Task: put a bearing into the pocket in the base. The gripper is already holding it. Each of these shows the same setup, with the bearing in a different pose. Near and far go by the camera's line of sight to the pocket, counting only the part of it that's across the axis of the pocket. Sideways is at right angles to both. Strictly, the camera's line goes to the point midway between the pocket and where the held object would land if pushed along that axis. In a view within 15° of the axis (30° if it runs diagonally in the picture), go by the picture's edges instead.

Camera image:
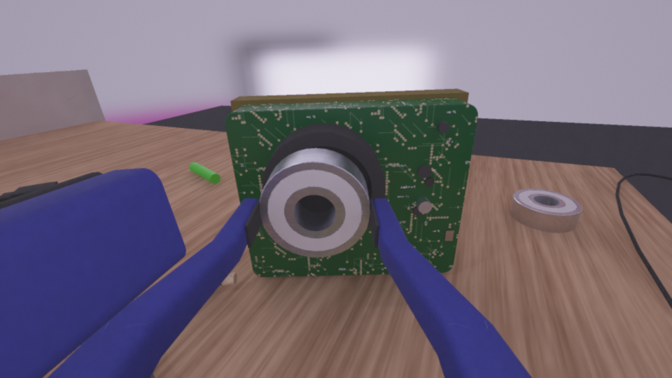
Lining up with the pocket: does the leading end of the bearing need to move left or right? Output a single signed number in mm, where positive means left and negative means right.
-2.8

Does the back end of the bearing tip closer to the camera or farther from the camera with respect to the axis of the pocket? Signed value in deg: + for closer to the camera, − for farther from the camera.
-1

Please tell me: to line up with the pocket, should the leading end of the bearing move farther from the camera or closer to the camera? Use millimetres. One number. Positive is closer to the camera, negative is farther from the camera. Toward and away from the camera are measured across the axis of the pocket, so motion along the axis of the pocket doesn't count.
-1.3

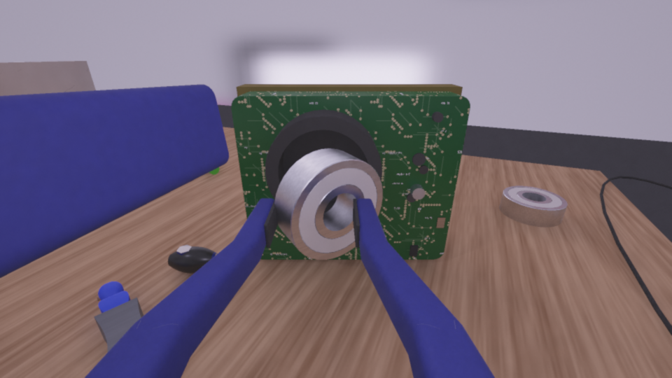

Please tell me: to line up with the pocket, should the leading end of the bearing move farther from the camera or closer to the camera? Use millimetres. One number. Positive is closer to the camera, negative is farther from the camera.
3.1

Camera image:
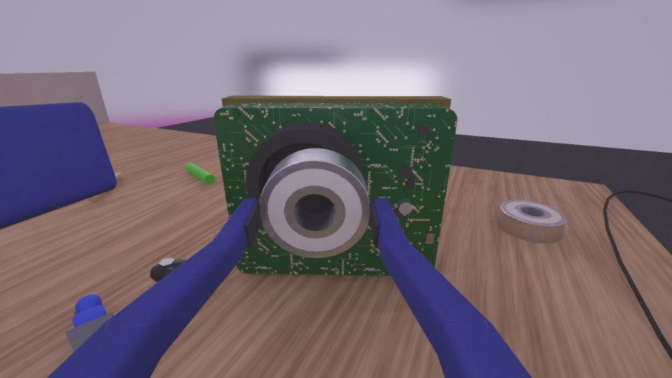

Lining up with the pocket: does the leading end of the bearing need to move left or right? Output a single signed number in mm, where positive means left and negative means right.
6.3

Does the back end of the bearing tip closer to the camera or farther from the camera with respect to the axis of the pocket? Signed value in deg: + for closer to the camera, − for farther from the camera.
-1

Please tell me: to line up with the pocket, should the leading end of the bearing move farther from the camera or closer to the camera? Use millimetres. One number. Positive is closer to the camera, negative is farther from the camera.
-2.4

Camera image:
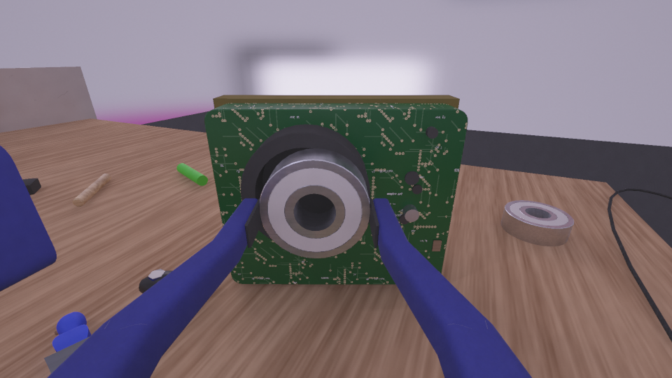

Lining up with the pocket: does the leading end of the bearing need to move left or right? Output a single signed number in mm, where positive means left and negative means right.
5.2

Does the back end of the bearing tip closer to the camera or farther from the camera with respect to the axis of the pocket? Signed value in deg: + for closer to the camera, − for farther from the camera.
0

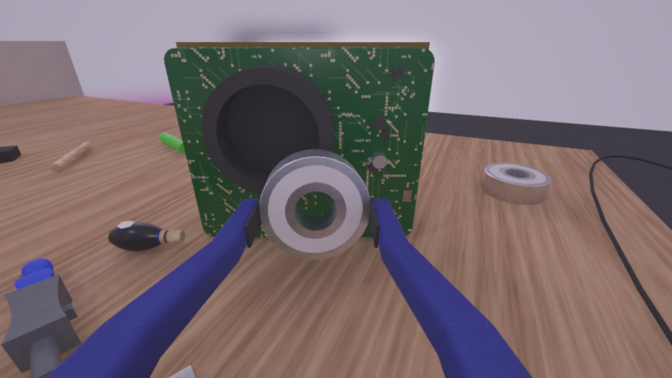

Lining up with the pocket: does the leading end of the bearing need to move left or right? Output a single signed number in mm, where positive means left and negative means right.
28.2

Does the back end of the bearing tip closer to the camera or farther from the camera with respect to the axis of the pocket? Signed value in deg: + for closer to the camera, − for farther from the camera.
10

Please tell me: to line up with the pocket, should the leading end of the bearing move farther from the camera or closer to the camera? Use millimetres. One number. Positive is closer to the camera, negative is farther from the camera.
16.2

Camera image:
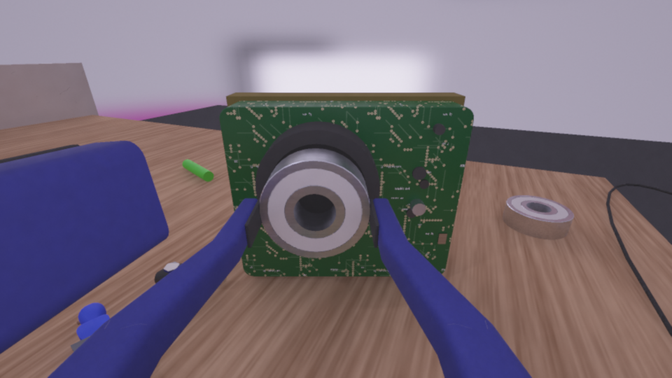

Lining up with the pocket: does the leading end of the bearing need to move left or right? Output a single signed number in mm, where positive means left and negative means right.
0.0

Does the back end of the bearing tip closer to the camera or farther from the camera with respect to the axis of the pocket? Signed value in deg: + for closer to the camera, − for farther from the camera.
0

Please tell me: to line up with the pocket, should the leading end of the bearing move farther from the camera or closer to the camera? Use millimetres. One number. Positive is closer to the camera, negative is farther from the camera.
0.0

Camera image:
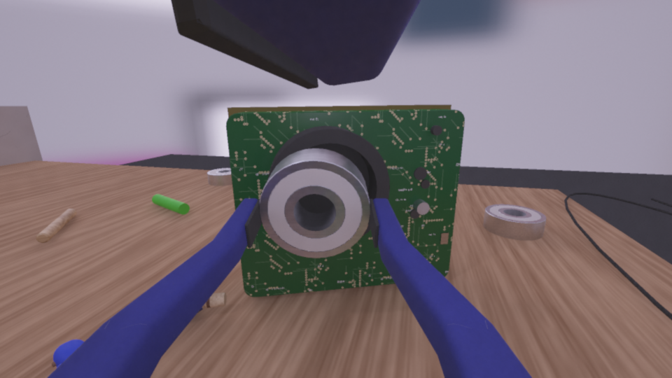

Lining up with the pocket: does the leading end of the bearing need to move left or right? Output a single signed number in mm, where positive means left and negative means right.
-6.4

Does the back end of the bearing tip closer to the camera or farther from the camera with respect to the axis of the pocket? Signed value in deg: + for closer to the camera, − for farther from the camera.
-5

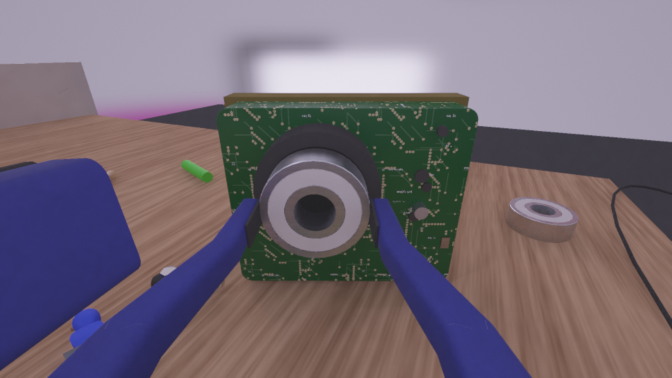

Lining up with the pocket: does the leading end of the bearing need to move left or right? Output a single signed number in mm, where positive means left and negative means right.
0.0

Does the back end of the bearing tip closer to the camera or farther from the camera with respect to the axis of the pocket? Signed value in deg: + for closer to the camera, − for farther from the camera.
0

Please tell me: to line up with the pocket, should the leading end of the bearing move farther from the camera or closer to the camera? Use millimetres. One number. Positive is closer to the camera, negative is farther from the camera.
0.0
